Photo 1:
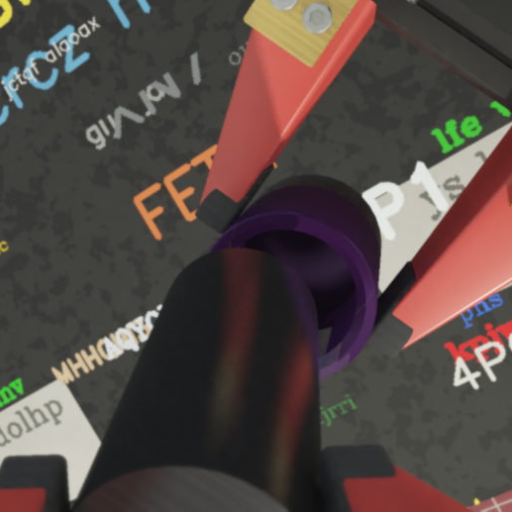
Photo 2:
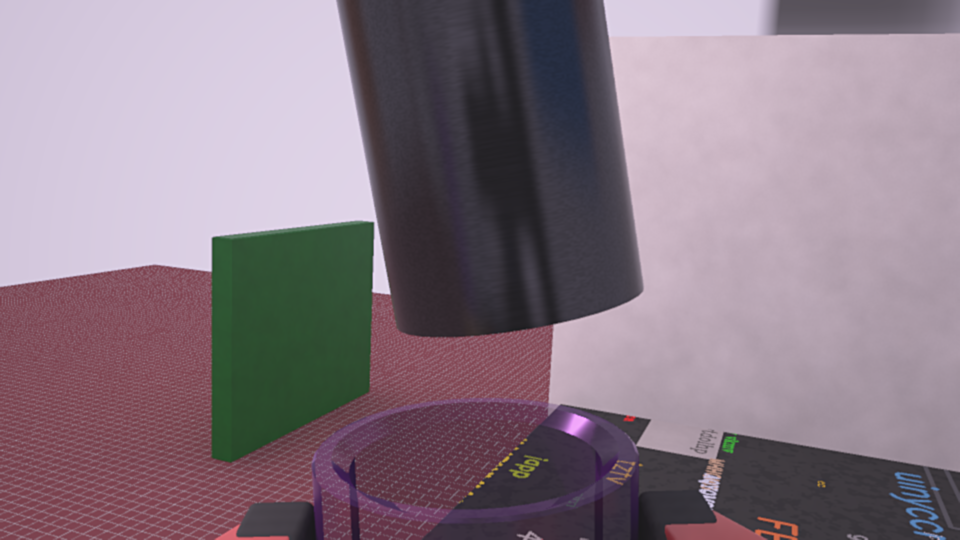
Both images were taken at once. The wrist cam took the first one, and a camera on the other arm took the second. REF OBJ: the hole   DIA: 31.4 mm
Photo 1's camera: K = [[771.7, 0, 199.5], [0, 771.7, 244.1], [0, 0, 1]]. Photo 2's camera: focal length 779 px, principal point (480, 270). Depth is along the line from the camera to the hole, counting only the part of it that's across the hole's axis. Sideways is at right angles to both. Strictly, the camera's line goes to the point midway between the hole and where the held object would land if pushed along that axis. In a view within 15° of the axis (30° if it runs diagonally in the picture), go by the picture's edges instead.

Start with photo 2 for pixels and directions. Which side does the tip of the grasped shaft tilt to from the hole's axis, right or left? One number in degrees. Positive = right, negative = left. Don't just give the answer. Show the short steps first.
Tip at (518, 303)
30 mm back along its center line: (479, 61)
If it were straight, that would be at (514, 57)
The difference has a component of 35.5 px left
At about 8.34 px/mm, that's 35.5 / 8.34 = 4.3 mm
Its rear end leans asin(4.3 / 30) = 8° that way, so its tip points right
=> 8
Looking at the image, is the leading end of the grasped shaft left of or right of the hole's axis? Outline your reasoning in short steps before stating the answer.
Tip at (518, 303), hole at (475, 446)
Gap along the axis ≈ 17.3 mm
Pushed straight in, it lands at (521, 436)
Its miss has a component of 46.1 px right
Scale that way ≈ 7.91 px/mm
Offset = 46.1 / 7.91 = 5.8 mm
=> Right
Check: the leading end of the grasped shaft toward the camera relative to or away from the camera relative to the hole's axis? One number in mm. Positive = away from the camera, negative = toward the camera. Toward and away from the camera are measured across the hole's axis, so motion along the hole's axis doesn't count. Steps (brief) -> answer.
Photo 2: tip at (518, 303), hole at (475, 446)
Photo 1: tip at (239, 320), hole at (284, 300)
Let g be the gap along the axis, d the offset away from photo 2's camera, and s the offset to the right in photo 2
s ≈ 5.8 mm
In photo 2 it looks 17.2 mm out along the axis: 0.93 g + 0.36 d - 0.01 s = 17.2
In photo 1 it looks 7.4 mm out along the axis: 0.33 g + 0.92 d - 0.22 s = 7.4
Solving: g = 17.3 mm, d = 3.2 mm
=> 3.2
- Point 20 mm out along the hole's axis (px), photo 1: (270, 331)
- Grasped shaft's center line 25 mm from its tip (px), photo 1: (227, 381)
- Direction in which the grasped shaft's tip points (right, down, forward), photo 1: [0.13, -0.32, 0.94]
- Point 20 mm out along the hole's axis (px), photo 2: (471, 287)
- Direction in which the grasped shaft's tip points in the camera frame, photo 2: [0.17, 0.98, 0.13]
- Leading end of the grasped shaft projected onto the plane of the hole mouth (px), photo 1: (254, 295)
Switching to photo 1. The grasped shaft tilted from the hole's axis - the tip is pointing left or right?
Left
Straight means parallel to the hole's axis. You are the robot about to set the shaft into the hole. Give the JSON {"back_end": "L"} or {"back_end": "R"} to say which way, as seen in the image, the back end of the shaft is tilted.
{"back_end": "R"}
